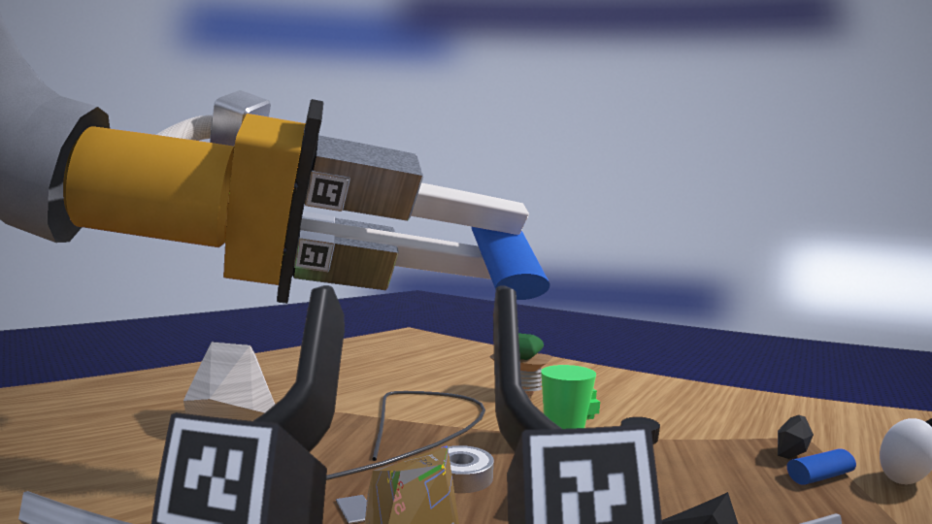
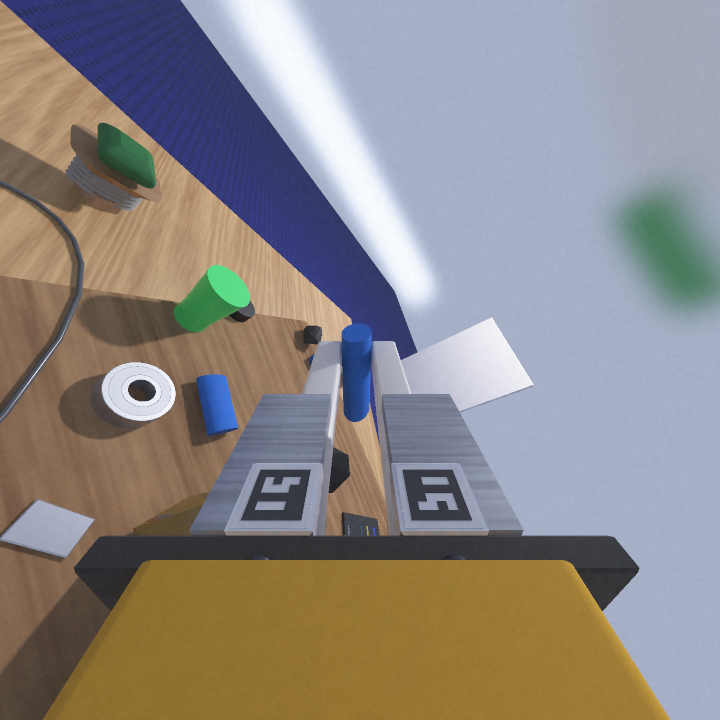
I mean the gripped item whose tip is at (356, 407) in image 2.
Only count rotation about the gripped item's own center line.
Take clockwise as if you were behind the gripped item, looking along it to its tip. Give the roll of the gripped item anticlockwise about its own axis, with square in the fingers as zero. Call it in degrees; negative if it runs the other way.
-7
